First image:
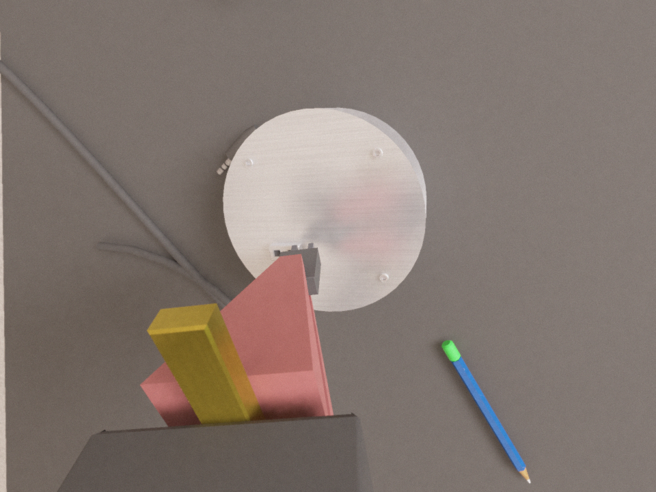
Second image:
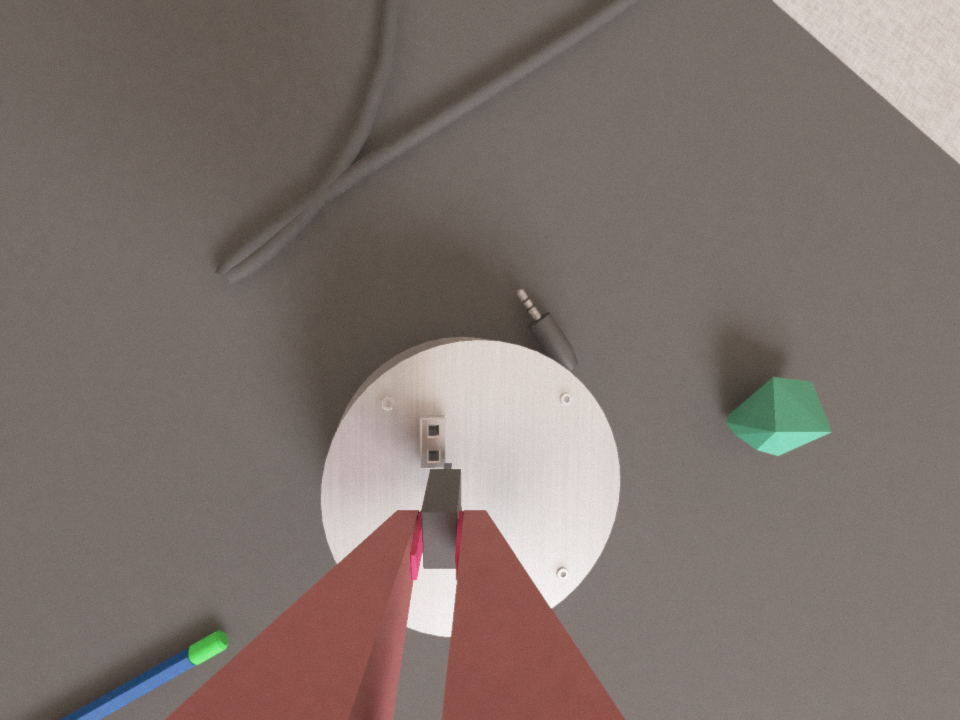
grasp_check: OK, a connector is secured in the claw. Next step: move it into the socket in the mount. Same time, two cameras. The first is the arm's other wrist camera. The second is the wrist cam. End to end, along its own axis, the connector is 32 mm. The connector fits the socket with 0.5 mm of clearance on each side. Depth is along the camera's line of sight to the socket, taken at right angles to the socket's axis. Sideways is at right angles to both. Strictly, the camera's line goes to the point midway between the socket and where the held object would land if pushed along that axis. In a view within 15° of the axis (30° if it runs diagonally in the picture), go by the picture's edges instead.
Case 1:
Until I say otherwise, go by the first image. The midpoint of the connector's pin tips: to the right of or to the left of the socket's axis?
right
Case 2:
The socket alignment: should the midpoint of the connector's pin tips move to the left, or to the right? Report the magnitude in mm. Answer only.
10.3 mm left
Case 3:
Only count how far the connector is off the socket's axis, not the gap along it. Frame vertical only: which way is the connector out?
Toward the top
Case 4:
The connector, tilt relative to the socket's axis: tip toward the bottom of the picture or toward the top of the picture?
up
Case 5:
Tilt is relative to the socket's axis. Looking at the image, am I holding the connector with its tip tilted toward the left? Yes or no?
Yes
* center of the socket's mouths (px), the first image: [284, 253]
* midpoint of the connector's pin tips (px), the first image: [303, 246]
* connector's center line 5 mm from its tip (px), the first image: [302, 251]
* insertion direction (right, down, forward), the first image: [0.25, -0.37, 0.90]
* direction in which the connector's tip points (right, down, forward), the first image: [0.02, -0.53, 0.85]
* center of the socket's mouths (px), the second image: [433, 443]
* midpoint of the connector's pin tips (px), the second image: [448, 478]
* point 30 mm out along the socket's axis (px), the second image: [445, 470]
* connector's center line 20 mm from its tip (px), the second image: [443, 513]
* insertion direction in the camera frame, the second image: [-0.20, -0.08, 0.98]
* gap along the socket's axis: 1.4 mm
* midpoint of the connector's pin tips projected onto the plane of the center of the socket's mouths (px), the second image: [448, 476]
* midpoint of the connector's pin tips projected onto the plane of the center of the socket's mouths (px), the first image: [304, 245]
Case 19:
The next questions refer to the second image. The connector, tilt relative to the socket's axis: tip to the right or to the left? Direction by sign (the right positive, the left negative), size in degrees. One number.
15
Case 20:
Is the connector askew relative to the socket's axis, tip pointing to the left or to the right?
right
